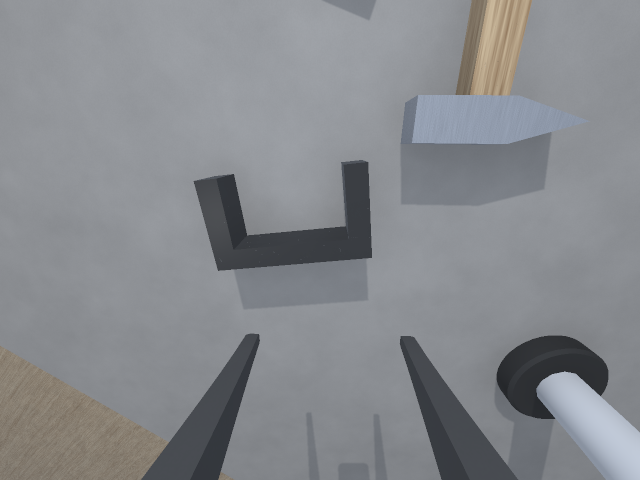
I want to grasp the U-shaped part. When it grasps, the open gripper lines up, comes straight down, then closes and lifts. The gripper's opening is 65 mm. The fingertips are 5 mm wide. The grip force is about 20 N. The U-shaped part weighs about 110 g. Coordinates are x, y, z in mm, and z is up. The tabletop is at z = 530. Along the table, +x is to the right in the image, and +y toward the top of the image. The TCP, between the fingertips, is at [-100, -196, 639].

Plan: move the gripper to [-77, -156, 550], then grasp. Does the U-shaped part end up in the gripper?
Yes

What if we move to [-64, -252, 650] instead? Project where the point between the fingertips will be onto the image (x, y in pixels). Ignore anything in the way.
[399, 446]

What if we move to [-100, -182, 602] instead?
[328, 273]

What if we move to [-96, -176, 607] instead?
[336, 269]

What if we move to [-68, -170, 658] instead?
[418, 319]
